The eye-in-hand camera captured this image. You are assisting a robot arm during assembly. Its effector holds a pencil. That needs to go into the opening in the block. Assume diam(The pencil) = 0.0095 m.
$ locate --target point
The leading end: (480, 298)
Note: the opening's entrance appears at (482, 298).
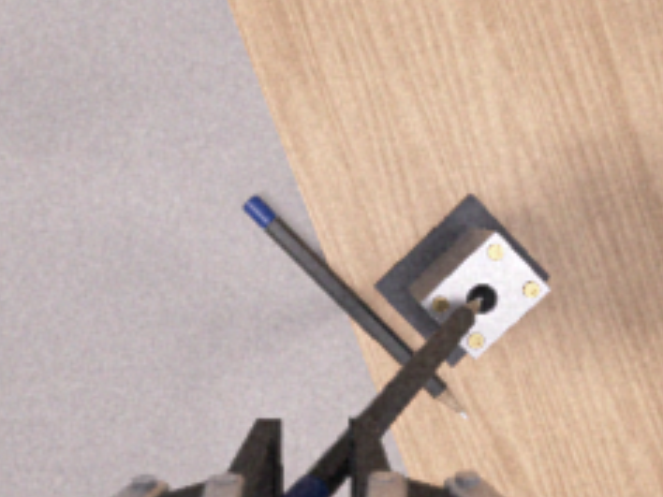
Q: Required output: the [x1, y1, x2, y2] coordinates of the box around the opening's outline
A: [468, 285, 496, 312]
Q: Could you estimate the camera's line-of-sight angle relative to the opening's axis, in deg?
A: 12.6 degrees
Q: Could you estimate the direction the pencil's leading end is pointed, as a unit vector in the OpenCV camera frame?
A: [0.47, -0.38, 0.80]
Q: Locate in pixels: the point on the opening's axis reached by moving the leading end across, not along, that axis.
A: (482, 299)
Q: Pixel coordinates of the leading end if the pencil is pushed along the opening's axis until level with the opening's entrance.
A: (479, 298)
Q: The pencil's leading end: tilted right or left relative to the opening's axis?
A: Right
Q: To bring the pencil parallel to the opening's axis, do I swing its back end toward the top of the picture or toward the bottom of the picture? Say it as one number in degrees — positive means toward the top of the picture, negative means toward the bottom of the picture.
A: 15.1
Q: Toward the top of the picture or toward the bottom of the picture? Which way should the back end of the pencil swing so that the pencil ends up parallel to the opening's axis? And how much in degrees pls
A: Up, 15.1 degrees
